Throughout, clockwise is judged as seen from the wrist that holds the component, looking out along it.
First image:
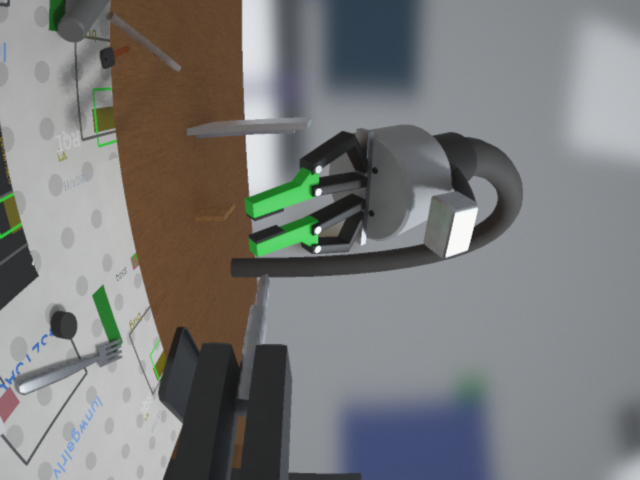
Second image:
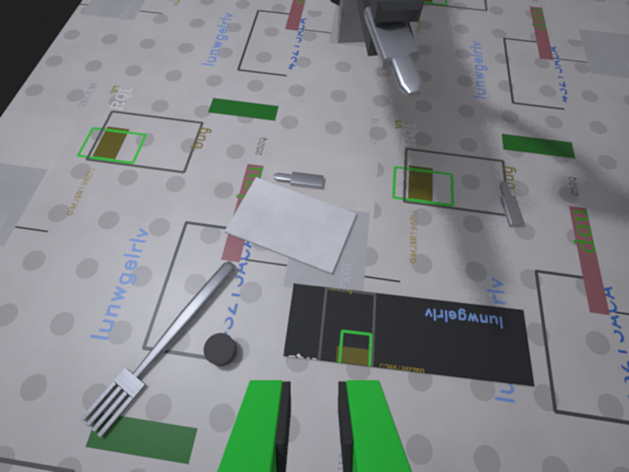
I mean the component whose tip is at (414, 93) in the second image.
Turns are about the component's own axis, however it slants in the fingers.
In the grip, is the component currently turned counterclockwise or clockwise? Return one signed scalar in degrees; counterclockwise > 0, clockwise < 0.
-8

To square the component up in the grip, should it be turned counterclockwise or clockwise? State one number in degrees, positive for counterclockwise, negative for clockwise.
8
